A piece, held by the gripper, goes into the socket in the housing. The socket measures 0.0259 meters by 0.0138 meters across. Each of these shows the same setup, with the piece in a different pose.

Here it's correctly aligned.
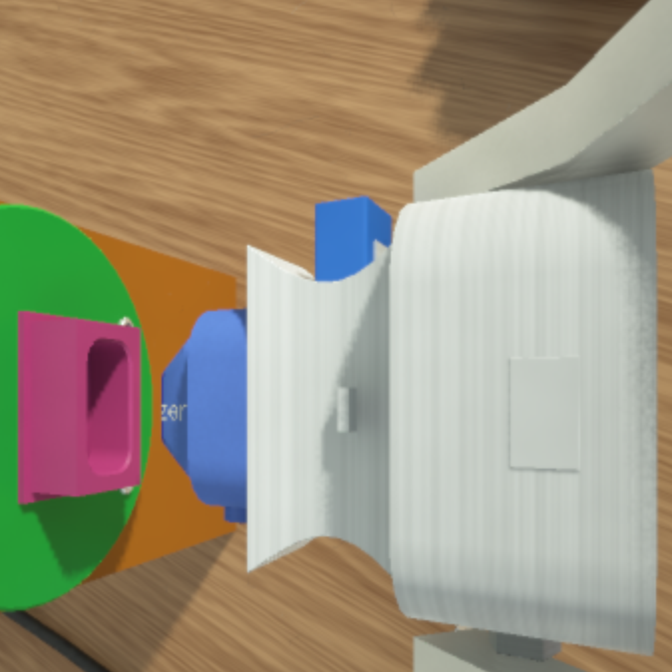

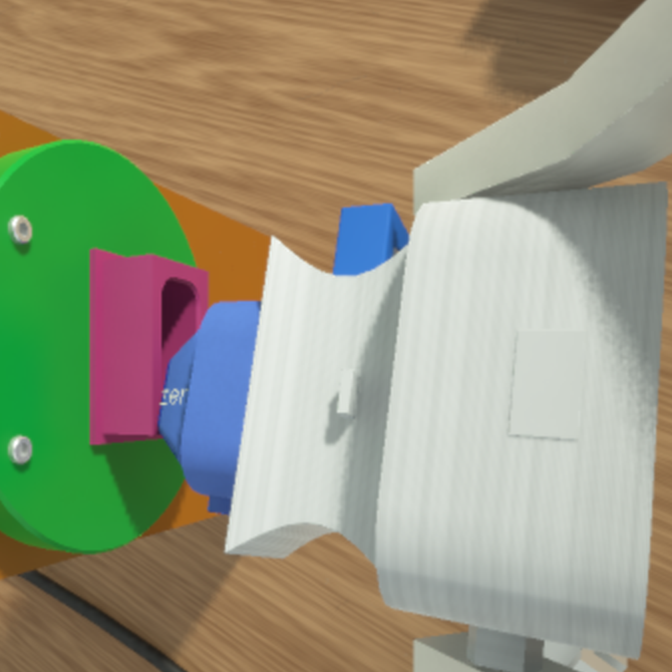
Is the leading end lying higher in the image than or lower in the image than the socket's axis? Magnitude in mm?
lower, 10 mm
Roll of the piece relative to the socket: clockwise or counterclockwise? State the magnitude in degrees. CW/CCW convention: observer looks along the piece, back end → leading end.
clockwise, 13°
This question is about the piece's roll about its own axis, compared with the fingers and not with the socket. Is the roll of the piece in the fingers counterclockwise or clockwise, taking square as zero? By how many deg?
clockwise, 13°
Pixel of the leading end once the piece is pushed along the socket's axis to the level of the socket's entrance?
(166, 398)

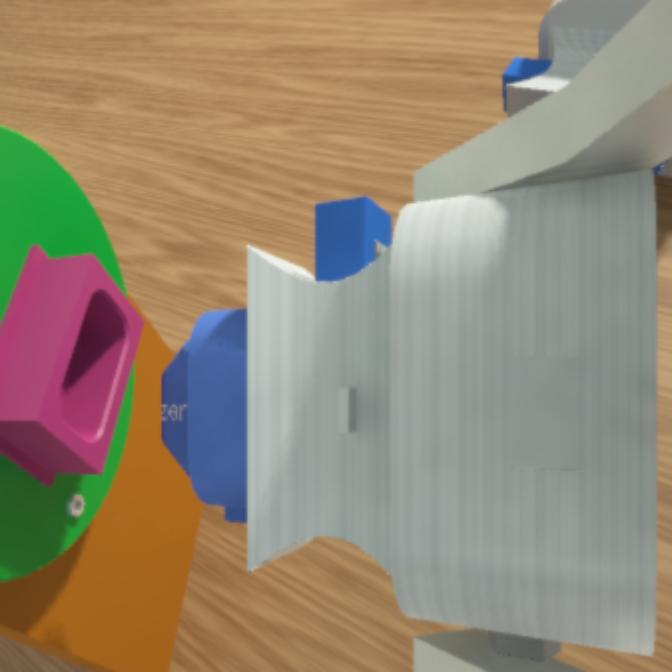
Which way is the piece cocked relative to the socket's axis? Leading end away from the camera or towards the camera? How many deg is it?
away, 5°
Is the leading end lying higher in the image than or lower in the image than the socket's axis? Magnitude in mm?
lower, 8 mm
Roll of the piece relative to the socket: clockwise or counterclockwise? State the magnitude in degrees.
counterclockwise, 29°
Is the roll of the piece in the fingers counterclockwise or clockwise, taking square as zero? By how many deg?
0°
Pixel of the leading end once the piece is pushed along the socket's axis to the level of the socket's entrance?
(133, 407)

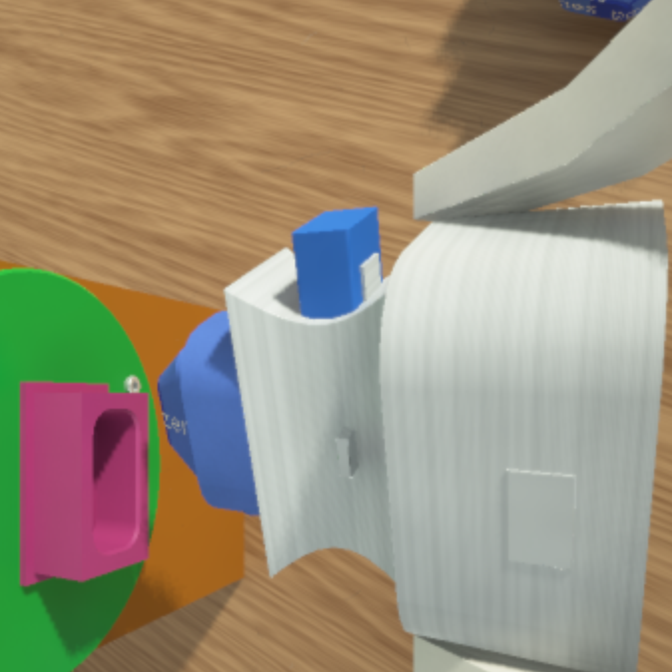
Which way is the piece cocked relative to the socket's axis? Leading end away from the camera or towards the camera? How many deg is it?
0°
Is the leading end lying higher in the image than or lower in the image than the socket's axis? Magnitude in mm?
higher, 14 mm
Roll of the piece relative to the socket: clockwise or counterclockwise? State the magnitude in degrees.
counterclockwise, 25°
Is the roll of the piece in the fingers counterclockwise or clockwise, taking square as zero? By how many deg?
counterclockwise, 25°
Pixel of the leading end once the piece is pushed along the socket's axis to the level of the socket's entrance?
(134, 406)

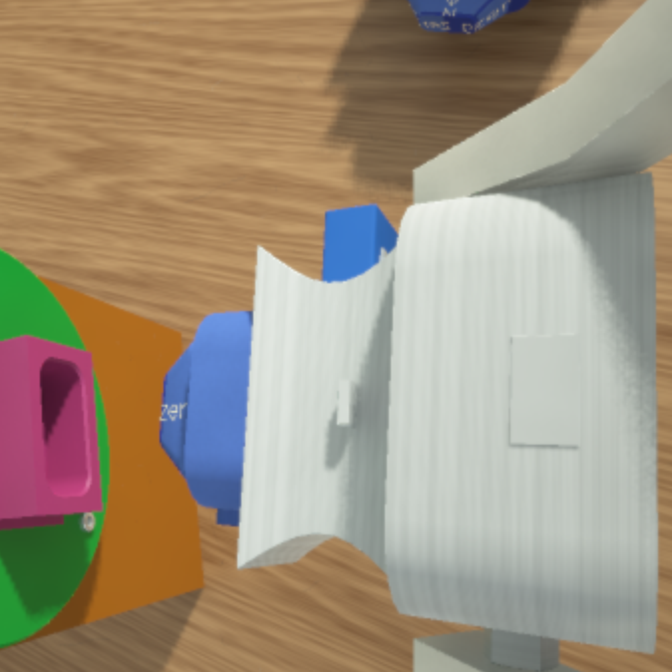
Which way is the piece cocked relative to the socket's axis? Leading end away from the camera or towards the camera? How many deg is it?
away, 5°
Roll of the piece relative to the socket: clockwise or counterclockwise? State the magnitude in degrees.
clockwise, 3°
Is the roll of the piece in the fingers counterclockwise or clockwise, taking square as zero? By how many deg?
clockwise, 9°
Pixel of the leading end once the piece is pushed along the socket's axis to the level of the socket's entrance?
(82, 426)

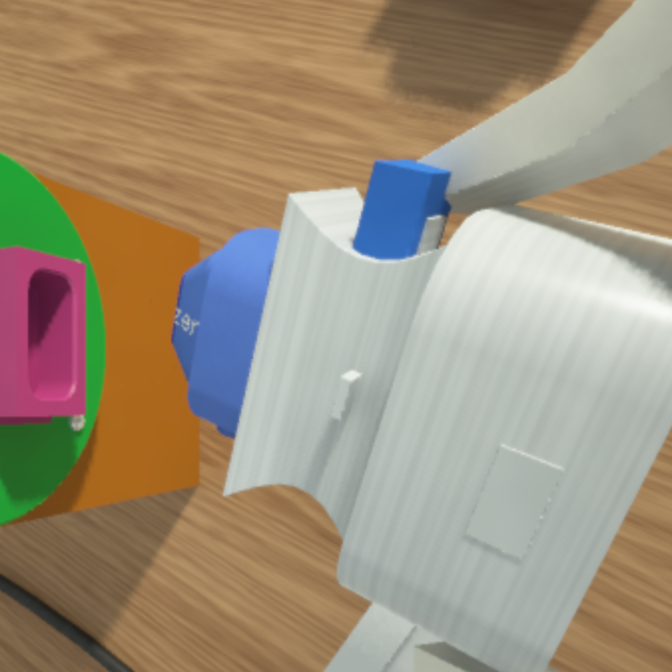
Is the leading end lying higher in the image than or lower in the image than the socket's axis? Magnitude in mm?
higher, 4 mm
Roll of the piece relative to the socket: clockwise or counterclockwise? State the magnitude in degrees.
counterclockwise, 16°
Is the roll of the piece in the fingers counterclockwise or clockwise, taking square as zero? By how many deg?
counterclockwise, 16°
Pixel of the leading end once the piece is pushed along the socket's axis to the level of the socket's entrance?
(60, 317)

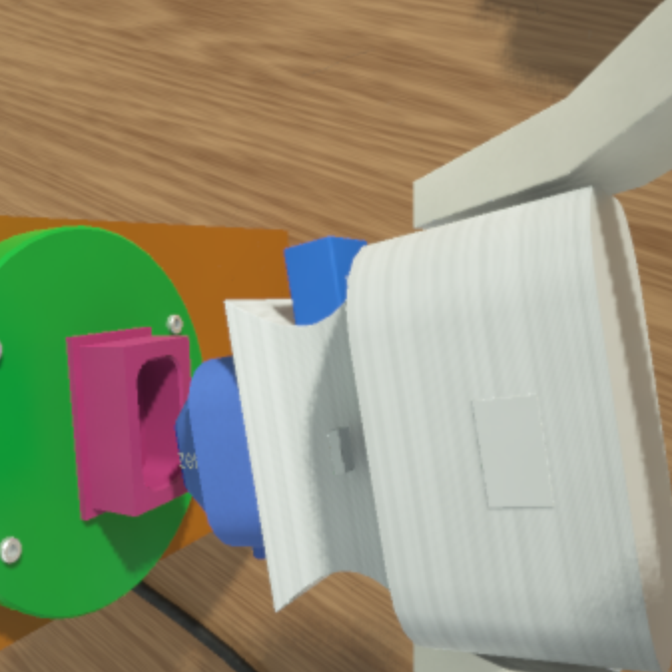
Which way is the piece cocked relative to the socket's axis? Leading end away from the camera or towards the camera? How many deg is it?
away, 3°
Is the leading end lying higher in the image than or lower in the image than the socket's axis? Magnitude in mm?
lower, 5 mm
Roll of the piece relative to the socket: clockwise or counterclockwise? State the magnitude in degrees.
clockwise, 3°
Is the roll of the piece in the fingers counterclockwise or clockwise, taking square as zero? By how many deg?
counterclockwise, 7°
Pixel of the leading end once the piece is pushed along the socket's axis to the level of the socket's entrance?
(159, 448)

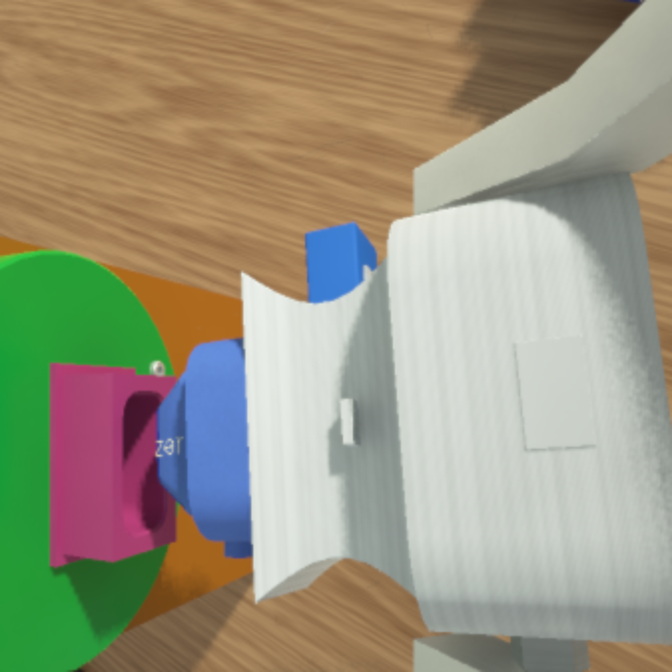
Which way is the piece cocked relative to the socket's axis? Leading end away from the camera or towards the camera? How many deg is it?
towards, 3°
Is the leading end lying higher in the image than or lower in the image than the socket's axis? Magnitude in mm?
higher, 3 mm
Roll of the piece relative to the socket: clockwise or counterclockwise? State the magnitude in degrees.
clockwise, 8°
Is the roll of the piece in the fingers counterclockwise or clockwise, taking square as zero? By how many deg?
clockwise, 8°
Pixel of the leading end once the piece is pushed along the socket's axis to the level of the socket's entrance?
(145, 445)
